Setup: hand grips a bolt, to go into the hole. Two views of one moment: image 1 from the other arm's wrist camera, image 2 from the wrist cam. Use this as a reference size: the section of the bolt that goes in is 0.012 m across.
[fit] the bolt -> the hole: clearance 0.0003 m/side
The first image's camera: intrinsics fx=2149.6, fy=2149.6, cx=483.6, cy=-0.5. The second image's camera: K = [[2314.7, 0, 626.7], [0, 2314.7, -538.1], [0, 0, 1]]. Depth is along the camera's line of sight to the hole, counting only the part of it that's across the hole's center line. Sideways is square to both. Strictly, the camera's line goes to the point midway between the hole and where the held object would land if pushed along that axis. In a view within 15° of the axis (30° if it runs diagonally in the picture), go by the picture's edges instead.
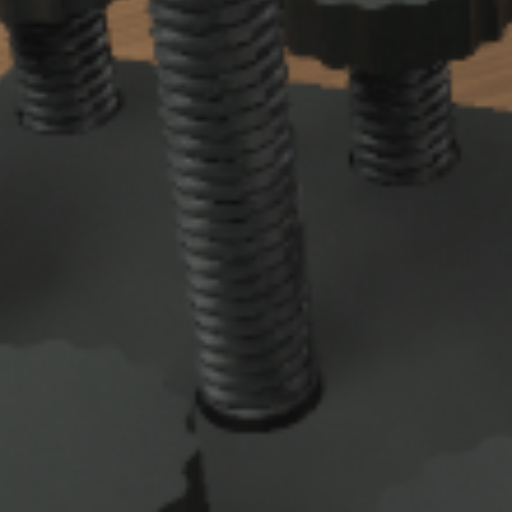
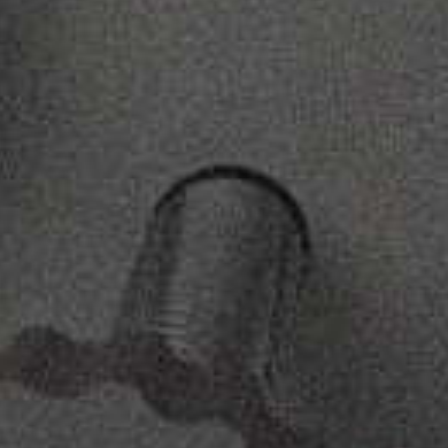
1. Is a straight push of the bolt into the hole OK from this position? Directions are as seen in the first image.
Yes. It's lined up and straight, so slide it straight in.
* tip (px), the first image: [260, 382]
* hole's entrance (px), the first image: [260, 390]
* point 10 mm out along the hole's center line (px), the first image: [250, 309]
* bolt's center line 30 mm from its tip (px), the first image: [228, 124]
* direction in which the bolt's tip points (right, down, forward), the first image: [0.04, 0.87, 0.50]
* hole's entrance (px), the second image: [226, 251]
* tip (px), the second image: [222, 256]
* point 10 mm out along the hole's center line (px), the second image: [211, 289]
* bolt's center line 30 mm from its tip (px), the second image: [171, 389]
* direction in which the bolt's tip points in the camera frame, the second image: [-0.07, 0.07, 0.99]
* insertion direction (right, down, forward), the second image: [-0.07, 0.07, 0.99]
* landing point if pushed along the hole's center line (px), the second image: [224, 252]
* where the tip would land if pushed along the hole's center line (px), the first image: [261, 391]
